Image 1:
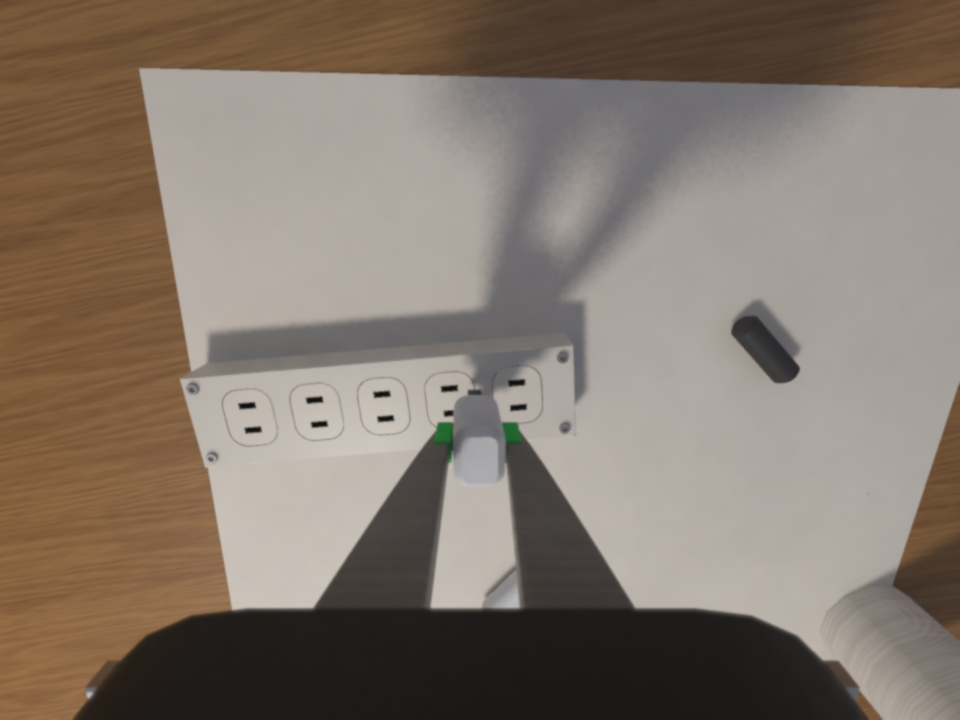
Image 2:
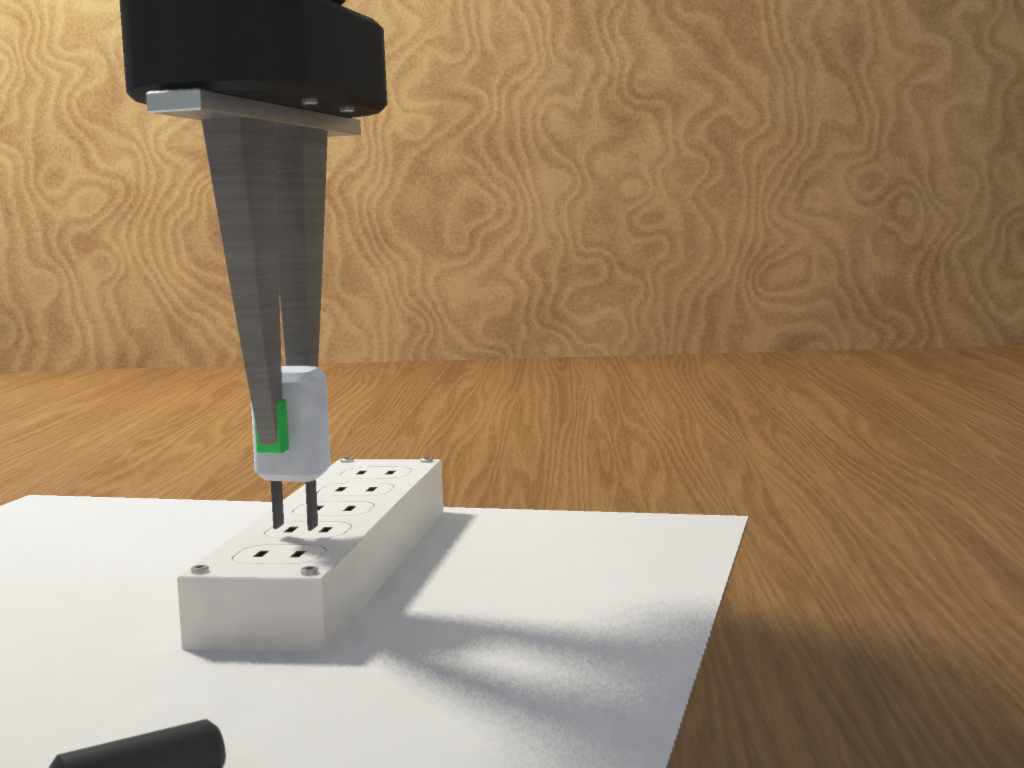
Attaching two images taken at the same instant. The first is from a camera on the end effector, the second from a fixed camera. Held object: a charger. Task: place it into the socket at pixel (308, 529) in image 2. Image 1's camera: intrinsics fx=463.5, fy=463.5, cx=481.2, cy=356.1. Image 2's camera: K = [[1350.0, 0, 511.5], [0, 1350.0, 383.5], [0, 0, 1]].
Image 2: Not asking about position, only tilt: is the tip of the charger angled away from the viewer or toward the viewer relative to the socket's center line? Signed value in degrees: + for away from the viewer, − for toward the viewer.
2
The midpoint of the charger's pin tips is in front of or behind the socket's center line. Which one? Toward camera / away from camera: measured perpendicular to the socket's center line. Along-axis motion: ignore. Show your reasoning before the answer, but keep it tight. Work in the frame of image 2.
Image 2: tip at (295,527), socket at (308,529)
Image 1: tip at (474,403), socket at (450,401)
Let g be the gap along the axis, d the offset away from image 2's camera, and s the offset to the right in image 2
s ≈ -4.3 mm
In image 2 it looks 0.9 mm out along the axis: 0.97 g + 0.24 d = 0.9
In image 1 it looks 11.2 mm across the axis (right is positive): -0.87 d - 0.5 s = 11.2
Solving: g = 3.5 mm, d = -10.4 mm
=> In front
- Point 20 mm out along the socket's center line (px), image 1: (448,418)
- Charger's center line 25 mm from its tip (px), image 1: (476,425)
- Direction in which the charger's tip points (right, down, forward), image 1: [-0.05, -0.27, 0.96]
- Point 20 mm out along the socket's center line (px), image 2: (305,474)
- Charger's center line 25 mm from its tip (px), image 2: (292,457)
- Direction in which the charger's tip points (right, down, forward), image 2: [0.02, 0.98, 0.17]
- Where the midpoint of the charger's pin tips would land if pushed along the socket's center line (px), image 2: (296,537)
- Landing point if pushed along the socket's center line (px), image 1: (474,400)
